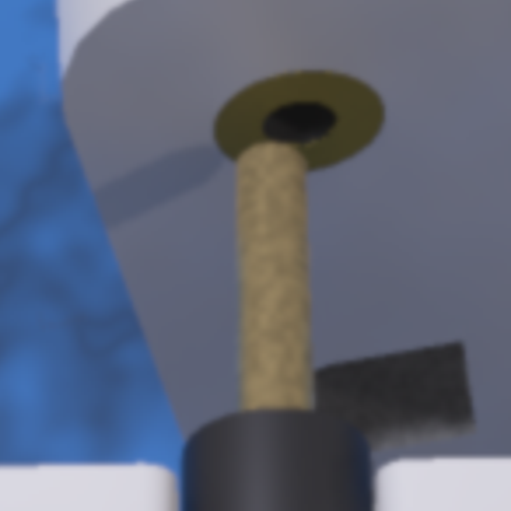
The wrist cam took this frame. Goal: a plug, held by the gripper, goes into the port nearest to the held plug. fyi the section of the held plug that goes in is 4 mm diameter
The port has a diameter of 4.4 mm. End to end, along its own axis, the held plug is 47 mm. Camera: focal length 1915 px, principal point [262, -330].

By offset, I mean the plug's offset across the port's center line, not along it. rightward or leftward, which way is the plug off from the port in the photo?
leftward

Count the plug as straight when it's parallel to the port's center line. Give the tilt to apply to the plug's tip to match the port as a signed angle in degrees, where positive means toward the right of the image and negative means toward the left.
-5.4°

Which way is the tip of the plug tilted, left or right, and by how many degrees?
Right, 5.4 degrees

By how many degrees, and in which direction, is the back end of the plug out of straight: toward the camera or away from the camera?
2.5°, toward the camera

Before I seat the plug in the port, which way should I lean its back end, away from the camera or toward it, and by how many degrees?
Away from the camera, by 2.5 degrees.
